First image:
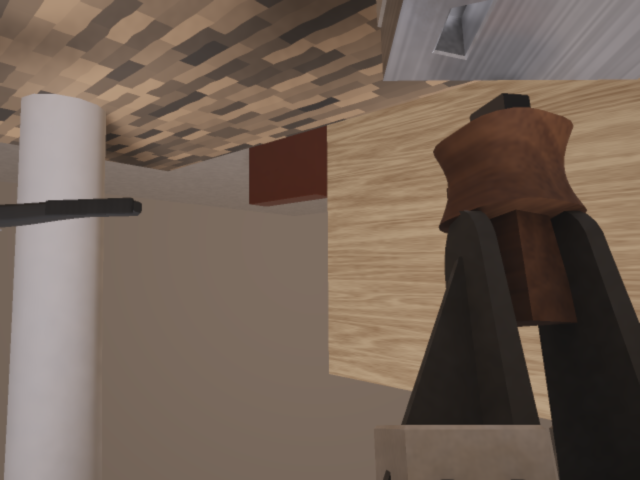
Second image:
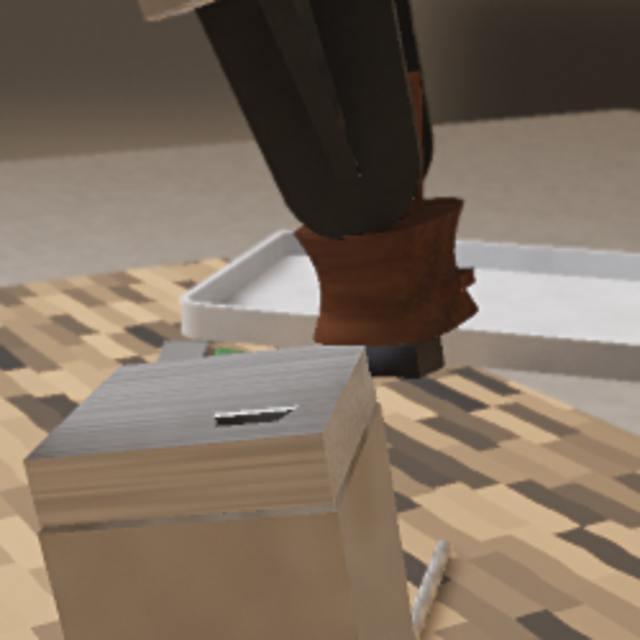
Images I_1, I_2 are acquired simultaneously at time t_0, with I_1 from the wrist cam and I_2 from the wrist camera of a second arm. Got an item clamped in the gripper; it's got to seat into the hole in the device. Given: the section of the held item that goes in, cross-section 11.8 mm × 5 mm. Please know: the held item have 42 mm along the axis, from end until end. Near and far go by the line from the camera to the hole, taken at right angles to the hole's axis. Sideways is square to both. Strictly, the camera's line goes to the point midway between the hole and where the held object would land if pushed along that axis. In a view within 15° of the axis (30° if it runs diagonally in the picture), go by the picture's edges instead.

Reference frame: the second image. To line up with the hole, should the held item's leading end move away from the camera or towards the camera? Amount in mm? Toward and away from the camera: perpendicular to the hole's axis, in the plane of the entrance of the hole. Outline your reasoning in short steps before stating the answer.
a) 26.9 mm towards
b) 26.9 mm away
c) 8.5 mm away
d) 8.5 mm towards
The second image: tip at [403, 372], hole at [250, 417]
The first image: tip at [494, 106], hole at [460, 32]
Let g be the gap along the axis, d the offset away from the second image's camera, and s the offset to the right in the second image
s ≈ 23.4 mm
In the second image it looks 2.4 mm out along the axis: 0.95 g + 0.3 d - 0.02 s = 2.4
In the first image it looks 4.9 mm across the axis (right is positive): 0.99 d - 0.15 s = 4.9
Solving: g = 0.3 mm, d = 8.5 mm
Final answer: d

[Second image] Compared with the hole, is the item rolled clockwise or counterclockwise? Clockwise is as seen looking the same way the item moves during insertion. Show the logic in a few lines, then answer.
Across its tip, its midline runs from [372, 372] to [434, 373]
Matched to the hole, that would run from [368, 377] to [439, 368]
So it's rolled about 24° clockwise
Final answer: Clockwise
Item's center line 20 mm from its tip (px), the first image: [505, 202]
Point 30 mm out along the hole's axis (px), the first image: [479, 223]
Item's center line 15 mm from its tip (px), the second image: [387, 275]
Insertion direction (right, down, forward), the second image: [0.16, 0.91, 0.39]
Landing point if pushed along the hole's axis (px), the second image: [403, 374]
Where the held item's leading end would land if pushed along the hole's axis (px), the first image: [494, 105]
